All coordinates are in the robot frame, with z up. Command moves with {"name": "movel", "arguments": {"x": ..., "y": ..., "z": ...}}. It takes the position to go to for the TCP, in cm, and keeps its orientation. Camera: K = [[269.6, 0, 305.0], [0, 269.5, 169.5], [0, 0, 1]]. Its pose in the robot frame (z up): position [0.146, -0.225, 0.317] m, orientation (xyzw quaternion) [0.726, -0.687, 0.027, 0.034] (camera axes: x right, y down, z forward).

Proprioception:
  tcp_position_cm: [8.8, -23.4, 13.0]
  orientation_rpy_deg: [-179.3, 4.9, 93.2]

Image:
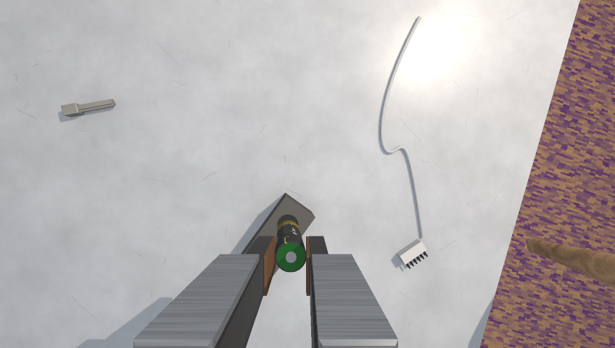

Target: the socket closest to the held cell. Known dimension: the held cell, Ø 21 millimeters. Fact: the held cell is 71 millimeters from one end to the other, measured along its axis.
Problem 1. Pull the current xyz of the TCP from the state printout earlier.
[8.8, -23.4, 13.0]
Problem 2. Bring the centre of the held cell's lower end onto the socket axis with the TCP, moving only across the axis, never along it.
{"name": "movel", "arguments": {"x": 8.8, "y": -23.4, "z": 13.0}}
